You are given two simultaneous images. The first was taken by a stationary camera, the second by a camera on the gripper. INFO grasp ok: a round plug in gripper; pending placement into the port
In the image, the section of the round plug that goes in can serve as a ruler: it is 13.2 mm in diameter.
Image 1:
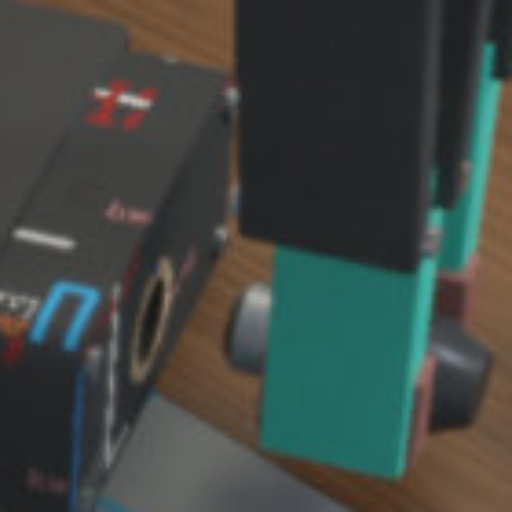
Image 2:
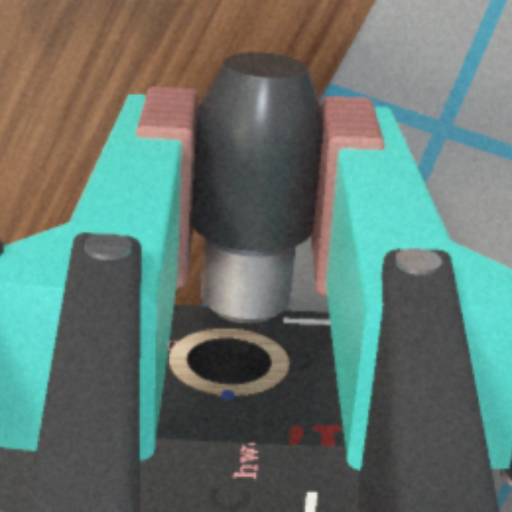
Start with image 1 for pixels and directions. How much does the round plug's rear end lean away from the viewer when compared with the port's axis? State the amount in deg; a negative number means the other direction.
0
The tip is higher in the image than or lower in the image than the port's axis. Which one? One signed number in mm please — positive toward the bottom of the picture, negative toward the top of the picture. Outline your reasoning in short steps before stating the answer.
Tip at (232, 323), port at (151, 320)
Gap along the axis ≈ 12.8 mm
Pushed straight in, it lands at (149, 304)
Its miss has a component of 15.7 px toward the top of the picture
Scale that way ≈ 6.87 px/mm
Offset = 15.7 / 6.87 = 2.3 mm
=> -2.3
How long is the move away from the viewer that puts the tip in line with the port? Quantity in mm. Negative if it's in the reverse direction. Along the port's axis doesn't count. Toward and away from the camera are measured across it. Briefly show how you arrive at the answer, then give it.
Image 1: tip at (232, 323), port at (151, 320)
Image 2: tip at (244, 307), port at (229, 360)
Let g be the gap along the axis, d the offset away from image 1's camera, and s the offset downward in image 1
s ≈ -2.3 mm
In image 1 it looks 11.6 mm out along the axis: 0.98 g + 0.21 d = 11.6
In image 2 it looks 1.8 mm across the axis (right is positive): -0.78 d + 0.63 s = 1.8
Solving: g = 12.7 mm, d = -4.2 mm
=> +4.2
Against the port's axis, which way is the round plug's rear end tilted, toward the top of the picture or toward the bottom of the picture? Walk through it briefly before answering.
Tip at (232, 323)
30 mm back along its center line: (429, 376)
If it were straight, that would be at (431, 369)
The difference has a component of 6.4 px toward the bottom of the picture
At about 7.02 px/mm, that's 6.4 / 7.02 = 0.9 mm
Its rear end leans asin(0.9 / 30) = 2° that way, so its tip points toward the top of the picture
=> Down
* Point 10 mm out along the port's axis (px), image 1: (215, 335)
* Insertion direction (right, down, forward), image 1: [-0.94, -0.26, 0.23]
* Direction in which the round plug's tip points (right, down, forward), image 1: [-0.93, -0.29, 0.23]
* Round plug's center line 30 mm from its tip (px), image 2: (261, 119)
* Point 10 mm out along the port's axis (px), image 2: (232, 307)
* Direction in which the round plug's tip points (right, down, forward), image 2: [-0.08, 0.97, 0.22]
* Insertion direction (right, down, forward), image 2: [-0.06, 0.97, 0.24]
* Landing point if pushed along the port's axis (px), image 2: (240, 377)
